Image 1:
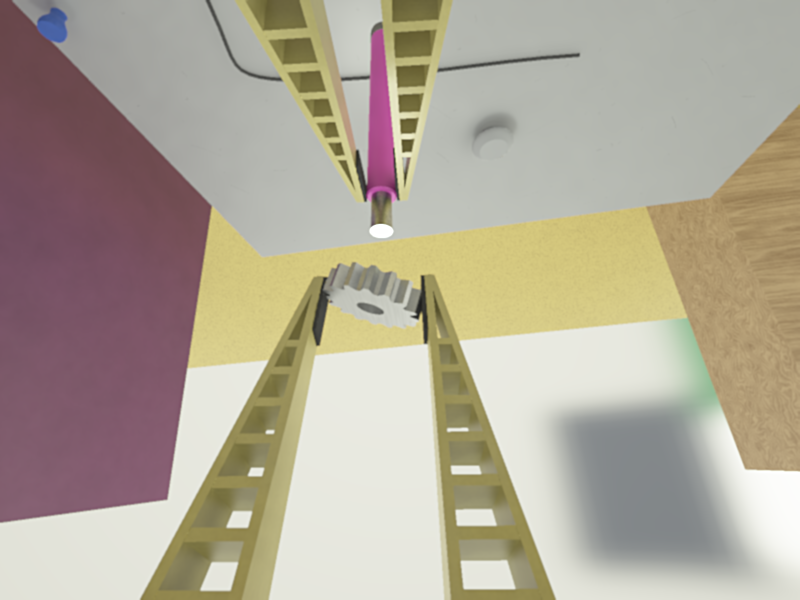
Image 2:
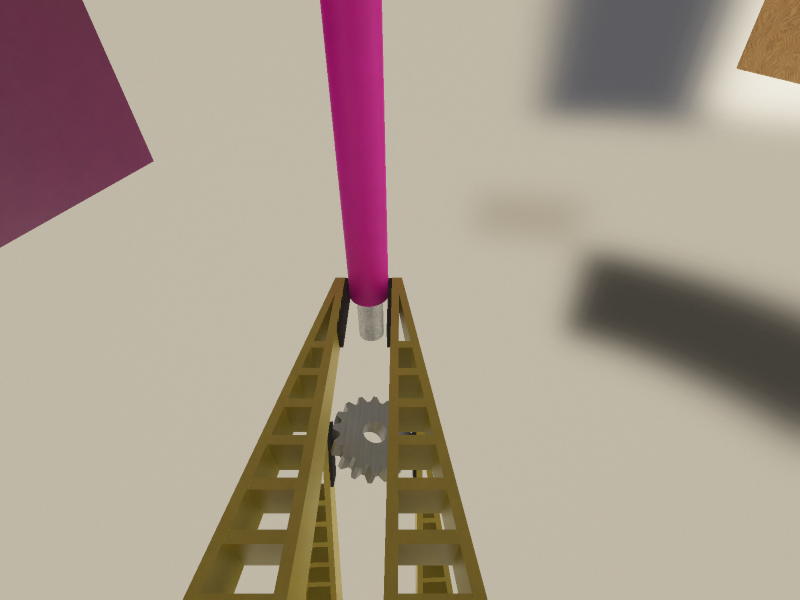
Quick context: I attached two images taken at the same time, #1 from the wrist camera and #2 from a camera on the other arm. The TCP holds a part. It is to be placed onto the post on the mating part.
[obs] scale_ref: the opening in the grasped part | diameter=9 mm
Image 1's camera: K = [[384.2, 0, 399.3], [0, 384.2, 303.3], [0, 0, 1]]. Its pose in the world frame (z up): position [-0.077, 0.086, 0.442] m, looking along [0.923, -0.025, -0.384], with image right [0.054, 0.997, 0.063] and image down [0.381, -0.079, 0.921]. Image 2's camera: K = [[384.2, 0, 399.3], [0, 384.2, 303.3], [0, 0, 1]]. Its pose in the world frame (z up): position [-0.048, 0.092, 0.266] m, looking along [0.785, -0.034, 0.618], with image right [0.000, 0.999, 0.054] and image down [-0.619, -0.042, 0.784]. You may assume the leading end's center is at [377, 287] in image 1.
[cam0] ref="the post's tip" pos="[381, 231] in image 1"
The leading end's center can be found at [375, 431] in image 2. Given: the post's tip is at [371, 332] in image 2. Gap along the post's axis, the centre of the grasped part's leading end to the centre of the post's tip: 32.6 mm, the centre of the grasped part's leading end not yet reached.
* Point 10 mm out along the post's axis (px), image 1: [381, 253]
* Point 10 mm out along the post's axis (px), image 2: [372, 352]
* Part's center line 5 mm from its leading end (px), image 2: [371, 438]
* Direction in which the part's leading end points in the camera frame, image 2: [0.28, -0.75, -0.60]
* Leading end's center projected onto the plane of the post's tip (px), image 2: [370, 372]
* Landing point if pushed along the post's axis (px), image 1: [378, 202]
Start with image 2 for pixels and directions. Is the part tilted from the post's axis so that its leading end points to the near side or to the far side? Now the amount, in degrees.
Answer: Near side, 2°
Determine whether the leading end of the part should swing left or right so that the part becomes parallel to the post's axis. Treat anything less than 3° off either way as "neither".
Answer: Left
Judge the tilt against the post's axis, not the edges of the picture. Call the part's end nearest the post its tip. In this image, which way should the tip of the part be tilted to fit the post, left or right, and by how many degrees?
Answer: Left, 16 degrees
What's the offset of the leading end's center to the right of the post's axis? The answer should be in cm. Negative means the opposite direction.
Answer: -0.1
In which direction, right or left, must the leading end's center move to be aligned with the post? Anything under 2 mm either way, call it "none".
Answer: none
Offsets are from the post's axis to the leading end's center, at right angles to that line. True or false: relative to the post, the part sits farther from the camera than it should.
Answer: False
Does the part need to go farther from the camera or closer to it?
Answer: Farther from the camera, by 18 mm.
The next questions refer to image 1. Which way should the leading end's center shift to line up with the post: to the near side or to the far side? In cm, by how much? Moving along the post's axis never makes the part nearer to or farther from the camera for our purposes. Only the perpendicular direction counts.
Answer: Far side, 1.8 cm
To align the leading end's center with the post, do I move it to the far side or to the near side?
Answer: Far side
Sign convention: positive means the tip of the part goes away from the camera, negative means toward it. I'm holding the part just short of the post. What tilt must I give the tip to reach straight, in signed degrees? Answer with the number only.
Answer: 2
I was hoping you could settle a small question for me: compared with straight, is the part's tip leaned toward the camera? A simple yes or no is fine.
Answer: Yes
